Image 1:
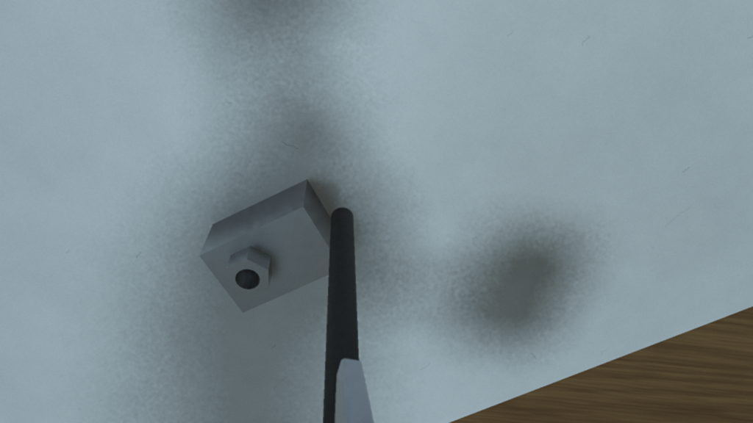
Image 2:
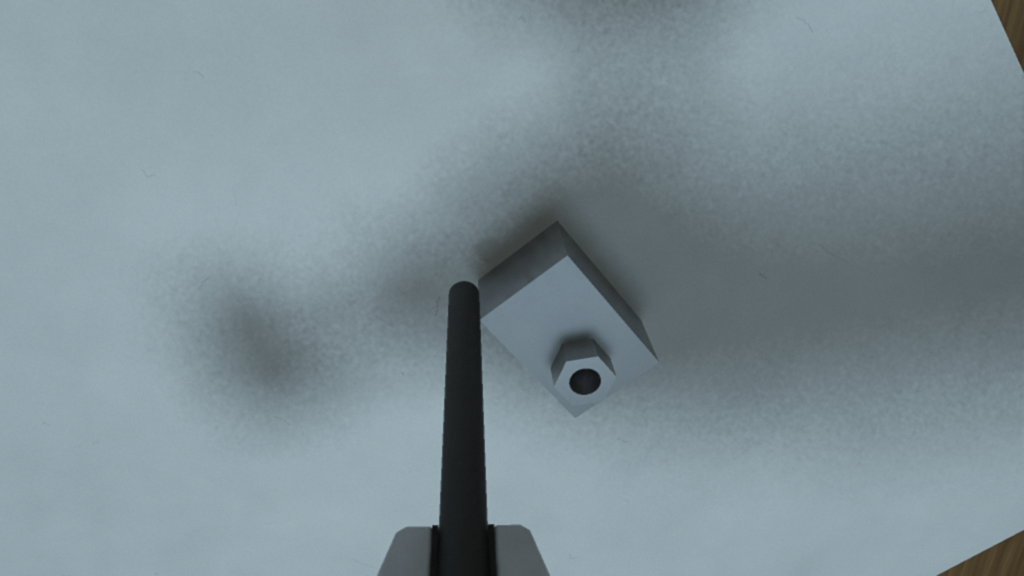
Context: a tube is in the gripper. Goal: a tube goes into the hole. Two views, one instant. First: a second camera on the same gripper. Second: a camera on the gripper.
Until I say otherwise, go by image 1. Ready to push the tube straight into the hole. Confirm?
Not yet. Move the tube 29 mm to the left and 31 mm further from the camera. Then push it straight in.

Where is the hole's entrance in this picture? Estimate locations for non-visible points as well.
(247, 279)

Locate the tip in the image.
(342, 217)

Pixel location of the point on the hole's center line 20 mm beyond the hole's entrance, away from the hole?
(237, 314)

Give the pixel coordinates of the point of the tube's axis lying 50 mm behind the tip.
(342, 310)

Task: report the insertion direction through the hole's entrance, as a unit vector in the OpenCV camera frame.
[-0.06, -0.45, 0.89]

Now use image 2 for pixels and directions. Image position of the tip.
(464, 294)

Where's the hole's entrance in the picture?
(585, 381)

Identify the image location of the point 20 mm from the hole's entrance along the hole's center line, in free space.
(597, 429)

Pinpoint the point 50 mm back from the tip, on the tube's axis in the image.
(463, 421)

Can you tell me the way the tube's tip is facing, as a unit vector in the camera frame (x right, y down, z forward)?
[-0.06, -0.45, 0.89]

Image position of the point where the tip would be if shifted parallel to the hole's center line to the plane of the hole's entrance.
(464, 292)

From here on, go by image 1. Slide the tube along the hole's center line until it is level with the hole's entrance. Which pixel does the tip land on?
(342, 215)
